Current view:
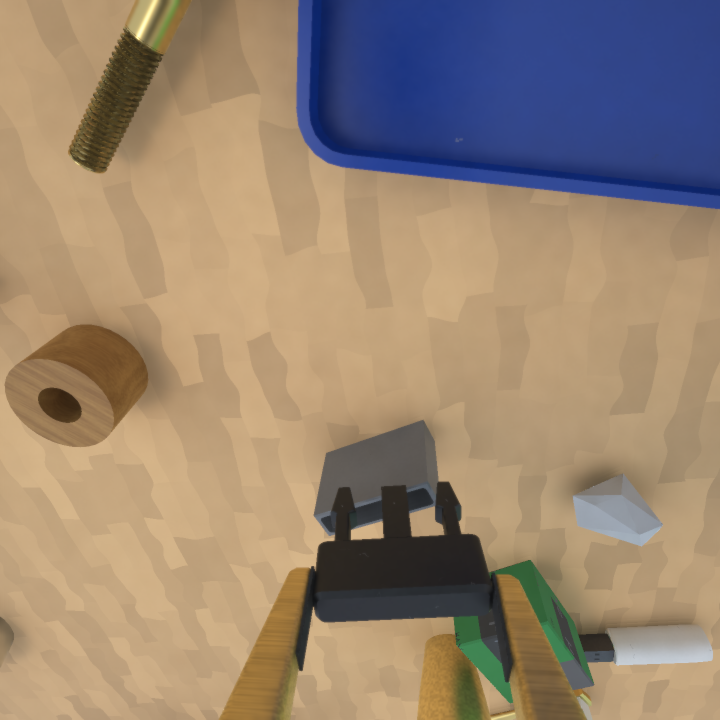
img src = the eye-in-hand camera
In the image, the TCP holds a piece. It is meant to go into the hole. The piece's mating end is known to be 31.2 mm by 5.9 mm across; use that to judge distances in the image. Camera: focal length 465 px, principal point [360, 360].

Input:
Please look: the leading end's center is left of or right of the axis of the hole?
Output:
Right
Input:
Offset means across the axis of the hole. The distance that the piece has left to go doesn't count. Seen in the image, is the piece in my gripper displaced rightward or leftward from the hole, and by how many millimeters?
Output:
Rightward, 4.6 mm
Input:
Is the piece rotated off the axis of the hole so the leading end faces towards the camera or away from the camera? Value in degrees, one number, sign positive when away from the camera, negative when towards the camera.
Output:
+3
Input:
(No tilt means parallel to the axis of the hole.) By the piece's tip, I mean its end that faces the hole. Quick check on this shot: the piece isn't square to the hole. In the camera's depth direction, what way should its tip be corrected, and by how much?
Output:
Toward the camera, 3°
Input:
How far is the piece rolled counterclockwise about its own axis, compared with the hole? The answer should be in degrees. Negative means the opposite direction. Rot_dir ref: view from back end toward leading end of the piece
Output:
-22
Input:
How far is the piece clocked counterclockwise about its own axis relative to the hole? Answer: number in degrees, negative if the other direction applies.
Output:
-22
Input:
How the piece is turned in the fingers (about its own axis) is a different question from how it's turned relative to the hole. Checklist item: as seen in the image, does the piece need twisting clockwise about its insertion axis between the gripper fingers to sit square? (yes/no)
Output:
Yes
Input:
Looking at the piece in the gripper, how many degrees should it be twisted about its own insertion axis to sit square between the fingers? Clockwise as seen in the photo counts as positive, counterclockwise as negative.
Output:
2°
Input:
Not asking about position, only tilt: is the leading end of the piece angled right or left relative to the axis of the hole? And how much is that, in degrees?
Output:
Left, 4°
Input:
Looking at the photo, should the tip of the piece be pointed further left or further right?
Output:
It should be pointed further right.
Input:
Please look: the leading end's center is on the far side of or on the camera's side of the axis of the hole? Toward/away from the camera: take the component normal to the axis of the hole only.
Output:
Camera's side
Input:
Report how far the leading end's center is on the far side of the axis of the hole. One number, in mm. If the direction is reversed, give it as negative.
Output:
-10.9
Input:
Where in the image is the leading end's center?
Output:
[394, 493]
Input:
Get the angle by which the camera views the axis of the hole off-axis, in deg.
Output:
48°
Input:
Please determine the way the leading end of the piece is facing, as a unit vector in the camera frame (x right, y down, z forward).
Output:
[0.01, -0.45, 0.89]
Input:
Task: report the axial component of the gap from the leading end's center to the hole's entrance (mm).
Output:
3.5 mm
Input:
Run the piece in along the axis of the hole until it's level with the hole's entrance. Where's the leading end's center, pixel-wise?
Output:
[394, 483]
